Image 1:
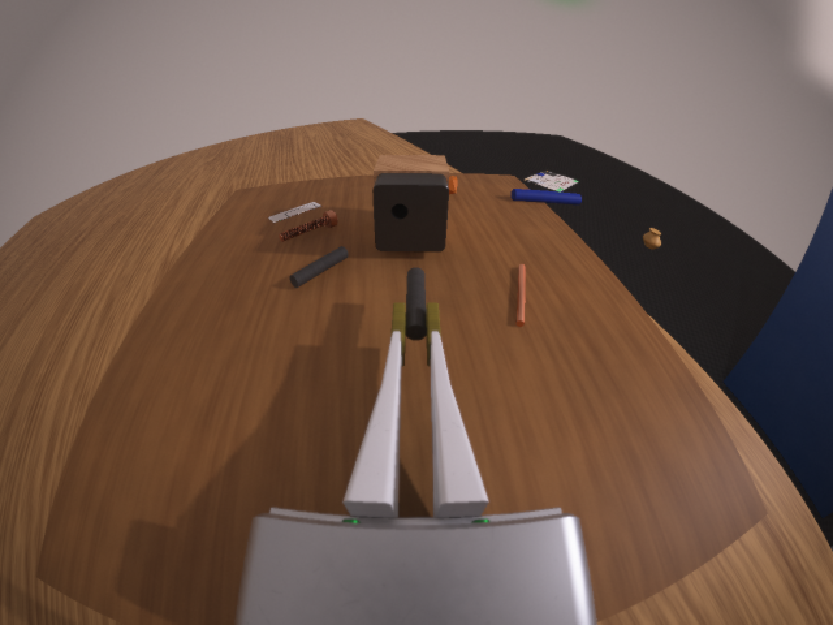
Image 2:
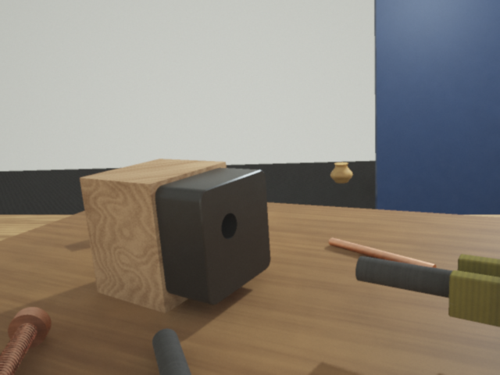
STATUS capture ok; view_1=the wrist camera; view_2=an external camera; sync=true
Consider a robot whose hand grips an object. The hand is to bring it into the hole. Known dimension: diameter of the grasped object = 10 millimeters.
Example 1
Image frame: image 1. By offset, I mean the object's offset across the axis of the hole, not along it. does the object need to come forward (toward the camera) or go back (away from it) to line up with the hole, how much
forward, 14 mm

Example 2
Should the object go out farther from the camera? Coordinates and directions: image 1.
No

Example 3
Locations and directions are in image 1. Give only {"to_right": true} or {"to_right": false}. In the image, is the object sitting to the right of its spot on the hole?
{"to_right": true}
